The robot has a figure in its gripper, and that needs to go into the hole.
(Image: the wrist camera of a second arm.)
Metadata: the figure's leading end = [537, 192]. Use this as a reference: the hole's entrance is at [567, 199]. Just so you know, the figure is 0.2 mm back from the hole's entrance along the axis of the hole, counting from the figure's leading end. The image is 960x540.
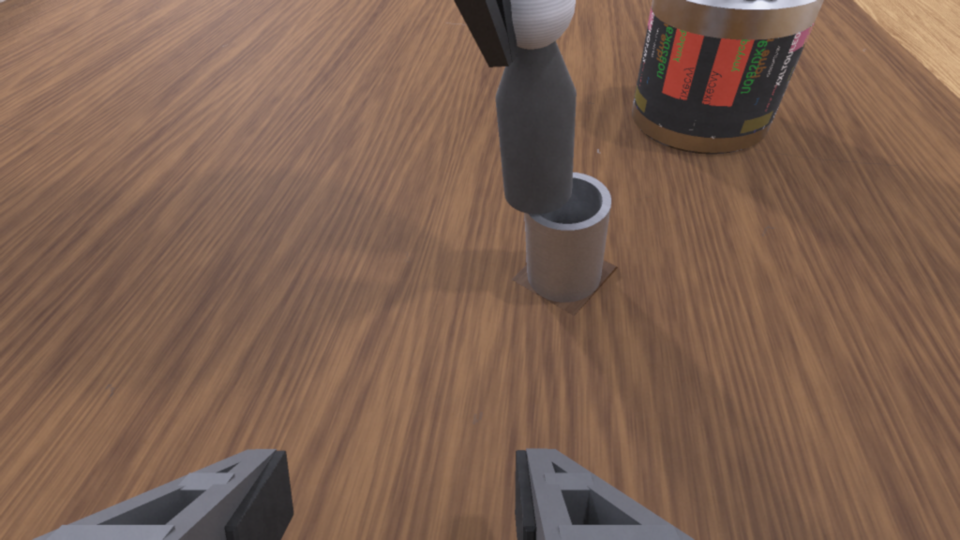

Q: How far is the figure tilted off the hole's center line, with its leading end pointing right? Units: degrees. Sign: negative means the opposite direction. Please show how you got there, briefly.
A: Leading end at [537, 192]
30 mm back along its center line: [535, 90]
If it were straight, that would be at [536, 90]
The difference has a component of 0.9 px left
At about 4.5 px/mm, that's 0.9 / 4.5 = 0.2 mm
Its tail end leans asin(0.2 / 30) = 0° that way
Final answer: 0
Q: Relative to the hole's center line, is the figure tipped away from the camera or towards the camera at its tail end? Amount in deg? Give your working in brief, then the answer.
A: Leading end at [537, 192]
30 mm back along its center line: [535, 90]
If it were straight, that would be at [536, 90]
The difference has a component of 0.0 px towards the camera
At about 2.39 px/mm, that's 0.0 / 2.39 = 0.0 mm
Its tail end leans asin(0.0 / 30) = 0° that way
Final answer: 0 degrees
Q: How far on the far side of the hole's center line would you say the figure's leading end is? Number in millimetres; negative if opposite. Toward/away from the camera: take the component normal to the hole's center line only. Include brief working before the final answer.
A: Leading end at [537, 192], hole at [567, 199]
Gap along the axis ≈ 0.2 mm
Pushed straight in, it lands at [537, 192]
Its miss has a component of 6.9 px away from the camera
Scale that way ≈ 2.5 px/mm
Offset = 6.9 / 2.5 = 2.8 mm
Final answer: 2.8
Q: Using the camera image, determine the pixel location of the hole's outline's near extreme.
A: [567, 224]
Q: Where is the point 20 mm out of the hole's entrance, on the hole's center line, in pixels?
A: [569, 135]
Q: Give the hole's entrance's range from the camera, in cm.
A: 13.2 cm
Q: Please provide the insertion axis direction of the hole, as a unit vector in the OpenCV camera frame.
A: [0.10, 0.64, 0.76]
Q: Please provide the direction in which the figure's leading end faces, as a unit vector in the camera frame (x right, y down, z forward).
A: [0.11, 0.64, 0.76]
